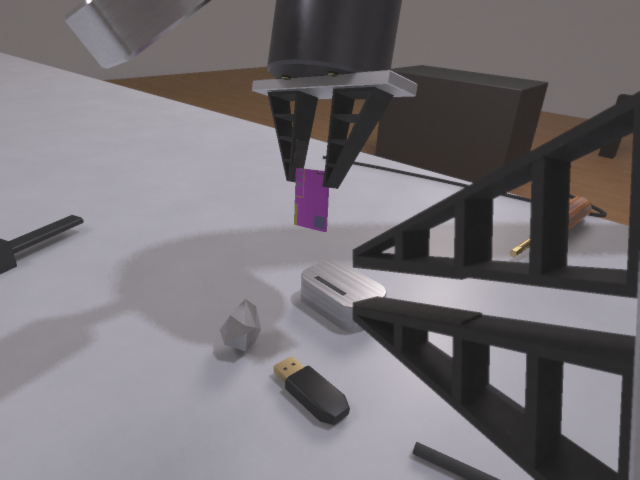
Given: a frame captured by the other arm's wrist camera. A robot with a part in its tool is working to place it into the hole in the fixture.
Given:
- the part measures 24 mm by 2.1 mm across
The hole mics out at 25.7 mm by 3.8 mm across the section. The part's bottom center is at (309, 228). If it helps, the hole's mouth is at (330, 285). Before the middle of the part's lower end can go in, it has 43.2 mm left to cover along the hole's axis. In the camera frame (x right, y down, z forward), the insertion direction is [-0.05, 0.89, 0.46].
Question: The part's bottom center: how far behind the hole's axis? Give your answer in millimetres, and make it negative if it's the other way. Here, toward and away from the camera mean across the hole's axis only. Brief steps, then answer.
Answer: Bottom at (309, 228), hole at (330, 285)
Gap along the axis ≈ 43.2 mm
Pushed straight in, it lands at (306, 293)
Its miss has a component of 9.6 px toward the viewer
Scale that way ≈ 0.92 px/mm
Offset = 9.6 / 0.92 = 10.4 mm
=> -10.4
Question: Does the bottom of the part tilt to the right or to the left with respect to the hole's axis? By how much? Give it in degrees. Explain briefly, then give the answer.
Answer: Bottom at (309, 228)
30 mm back along its center line: (312, 173)
If it were straight, that would be at (312, 176)
The difference has a component of 0.6 px to the left
At about 1.89 px/mm, that's 0.6 / 1.89 = 0.3 mm
Its top leans asin(0.3 / 30) = 1° that way, so its bottom points to the right
=> right, 1°
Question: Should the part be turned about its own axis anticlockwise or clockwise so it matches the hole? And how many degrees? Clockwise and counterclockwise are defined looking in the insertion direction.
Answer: clockwise, 2°
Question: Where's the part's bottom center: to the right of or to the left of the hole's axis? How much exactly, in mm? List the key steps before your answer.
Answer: Bottom at (309, 228), hole at (330, 285)
Gap along the axis ≈ 43.2 mm
Pushed straight in, it lands at (306, 293)
Its miss has a component of 22.6 px to the left
Scale that way ≈ 1.66 px/mm
Offset = 22.6 / 1.66 = 13.6 mm
=> left, 13.6 mm
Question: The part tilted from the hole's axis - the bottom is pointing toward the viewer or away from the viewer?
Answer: toward
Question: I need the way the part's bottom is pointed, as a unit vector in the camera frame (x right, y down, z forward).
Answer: [-0.05, 0.97, 0.22]
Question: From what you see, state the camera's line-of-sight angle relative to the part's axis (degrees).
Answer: 79°
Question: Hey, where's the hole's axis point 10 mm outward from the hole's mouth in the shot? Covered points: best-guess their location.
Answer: (331, 271)
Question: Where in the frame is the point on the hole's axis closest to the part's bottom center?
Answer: (334, 221)
